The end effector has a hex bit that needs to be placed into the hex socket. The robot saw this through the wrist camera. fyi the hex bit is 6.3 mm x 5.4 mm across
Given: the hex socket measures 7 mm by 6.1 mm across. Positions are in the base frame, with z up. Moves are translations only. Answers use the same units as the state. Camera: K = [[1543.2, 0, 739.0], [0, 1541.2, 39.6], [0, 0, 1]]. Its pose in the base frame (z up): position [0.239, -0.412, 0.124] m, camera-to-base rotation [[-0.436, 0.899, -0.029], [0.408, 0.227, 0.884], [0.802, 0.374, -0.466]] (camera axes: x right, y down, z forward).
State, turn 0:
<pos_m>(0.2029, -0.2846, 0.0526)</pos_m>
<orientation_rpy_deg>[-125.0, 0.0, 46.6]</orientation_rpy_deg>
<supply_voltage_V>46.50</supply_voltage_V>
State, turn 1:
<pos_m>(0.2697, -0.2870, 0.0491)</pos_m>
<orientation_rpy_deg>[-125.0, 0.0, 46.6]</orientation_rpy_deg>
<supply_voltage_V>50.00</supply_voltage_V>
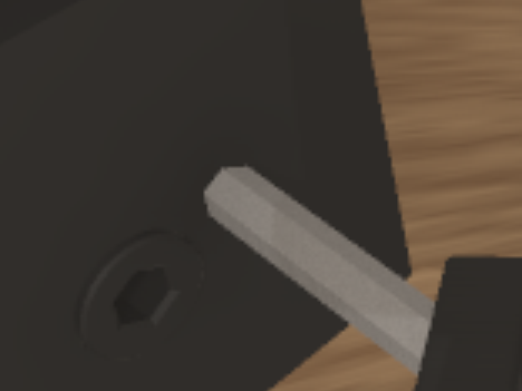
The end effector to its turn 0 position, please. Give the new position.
(0.2029, -0.2846, 0.0526)

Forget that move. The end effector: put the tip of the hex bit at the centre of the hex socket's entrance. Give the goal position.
(0.2829, -0.2902, 0.0487)
